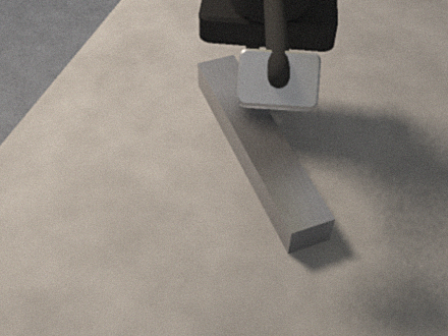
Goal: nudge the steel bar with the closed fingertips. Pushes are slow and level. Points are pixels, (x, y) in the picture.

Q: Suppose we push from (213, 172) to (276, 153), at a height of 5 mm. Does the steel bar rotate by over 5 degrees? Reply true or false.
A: true
